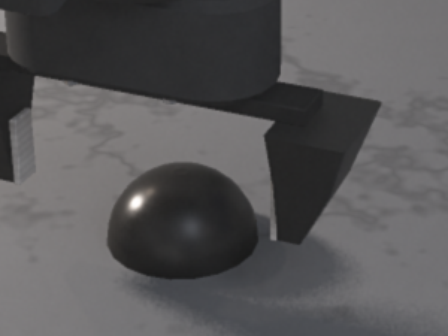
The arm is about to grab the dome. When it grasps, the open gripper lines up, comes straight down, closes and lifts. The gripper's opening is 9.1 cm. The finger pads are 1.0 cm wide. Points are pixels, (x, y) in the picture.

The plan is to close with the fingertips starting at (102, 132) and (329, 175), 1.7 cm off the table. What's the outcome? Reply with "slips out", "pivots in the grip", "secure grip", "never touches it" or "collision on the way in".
never touches it
